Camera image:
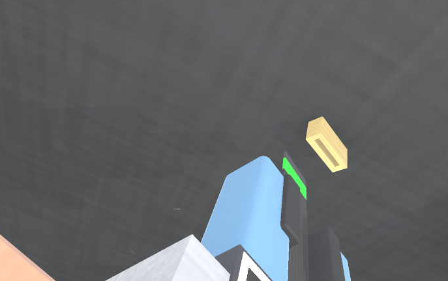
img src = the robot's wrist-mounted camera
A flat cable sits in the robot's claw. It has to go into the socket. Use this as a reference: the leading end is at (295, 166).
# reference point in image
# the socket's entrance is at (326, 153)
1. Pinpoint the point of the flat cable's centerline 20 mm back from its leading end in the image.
(294, 207)
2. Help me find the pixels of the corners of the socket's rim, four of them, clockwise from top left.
(313, 141), (318, 139), (339, 165), (334, 167)
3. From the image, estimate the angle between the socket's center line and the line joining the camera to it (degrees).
47
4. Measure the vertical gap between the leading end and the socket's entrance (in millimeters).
7.2
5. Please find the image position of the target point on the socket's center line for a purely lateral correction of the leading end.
(325, 169)
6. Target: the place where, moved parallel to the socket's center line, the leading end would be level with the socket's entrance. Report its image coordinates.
(297, 151)
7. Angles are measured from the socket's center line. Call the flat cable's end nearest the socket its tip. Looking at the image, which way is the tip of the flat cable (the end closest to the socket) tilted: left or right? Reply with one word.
left
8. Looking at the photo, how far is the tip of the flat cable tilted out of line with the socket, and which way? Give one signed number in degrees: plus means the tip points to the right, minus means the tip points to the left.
-7°
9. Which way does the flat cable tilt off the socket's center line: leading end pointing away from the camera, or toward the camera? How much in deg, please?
16 degrees away
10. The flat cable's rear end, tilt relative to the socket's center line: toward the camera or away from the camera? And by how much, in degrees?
16 degrees toward
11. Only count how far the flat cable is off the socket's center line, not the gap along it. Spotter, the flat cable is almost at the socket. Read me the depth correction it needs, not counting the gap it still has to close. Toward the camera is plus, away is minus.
+1.1 mm
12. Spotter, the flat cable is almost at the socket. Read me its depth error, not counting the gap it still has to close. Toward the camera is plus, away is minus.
-1.1 mm
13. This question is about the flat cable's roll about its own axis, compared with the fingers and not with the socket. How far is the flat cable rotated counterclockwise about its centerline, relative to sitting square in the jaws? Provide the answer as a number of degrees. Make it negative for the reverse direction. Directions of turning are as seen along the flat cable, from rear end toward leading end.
-2
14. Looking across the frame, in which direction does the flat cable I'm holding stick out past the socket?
To the left.
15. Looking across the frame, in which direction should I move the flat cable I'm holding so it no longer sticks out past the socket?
To the right.
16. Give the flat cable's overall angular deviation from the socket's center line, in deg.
18
